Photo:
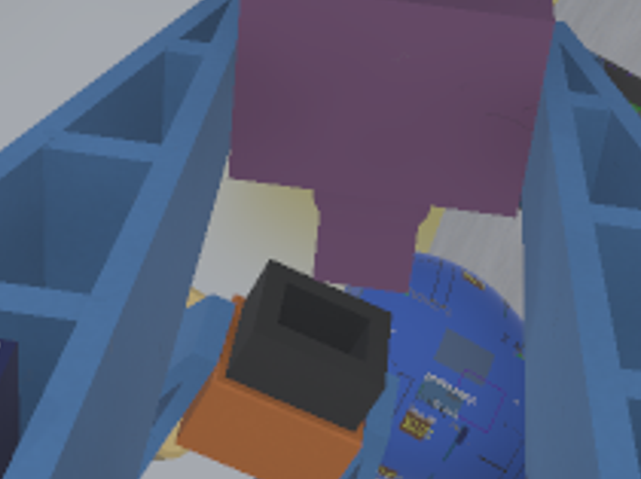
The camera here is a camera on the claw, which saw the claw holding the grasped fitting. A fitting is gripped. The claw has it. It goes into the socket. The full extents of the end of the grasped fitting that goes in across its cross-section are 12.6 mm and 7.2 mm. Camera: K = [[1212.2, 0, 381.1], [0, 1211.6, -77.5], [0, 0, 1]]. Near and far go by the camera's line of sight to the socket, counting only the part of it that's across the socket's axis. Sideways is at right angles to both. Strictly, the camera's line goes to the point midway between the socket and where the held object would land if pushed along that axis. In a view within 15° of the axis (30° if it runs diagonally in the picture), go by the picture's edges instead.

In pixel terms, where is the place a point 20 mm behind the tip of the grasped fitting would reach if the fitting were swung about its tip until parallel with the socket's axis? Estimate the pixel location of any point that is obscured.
(433, 160)

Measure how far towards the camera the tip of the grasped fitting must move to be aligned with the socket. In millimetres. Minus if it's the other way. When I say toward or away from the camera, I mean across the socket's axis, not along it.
-7

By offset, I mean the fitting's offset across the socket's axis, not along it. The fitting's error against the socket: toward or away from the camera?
Toward

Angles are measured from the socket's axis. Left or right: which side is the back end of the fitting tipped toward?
Left

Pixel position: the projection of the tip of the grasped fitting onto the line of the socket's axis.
(379, 239)

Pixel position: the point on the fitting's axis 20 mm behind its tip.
(378, 146)

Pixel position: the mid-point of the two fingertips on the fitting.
(393, 34)

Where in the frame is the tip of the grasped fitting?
(362, 269)

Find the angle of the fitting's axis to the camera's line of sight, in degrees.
48

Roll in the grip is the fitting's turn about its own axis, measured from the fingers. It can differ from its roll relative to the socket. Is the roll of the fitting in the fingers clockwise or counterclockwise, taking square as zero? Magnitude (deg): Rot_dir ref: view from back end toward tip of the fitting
0°

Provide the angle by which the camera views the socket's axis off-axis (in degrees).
50

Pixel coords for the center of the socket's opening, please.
(325, 321)

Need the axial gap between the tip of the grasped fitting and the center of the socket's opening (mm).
17

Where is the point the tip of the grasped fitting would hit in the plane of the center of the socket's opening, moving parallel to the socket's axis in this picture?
(307, 353)
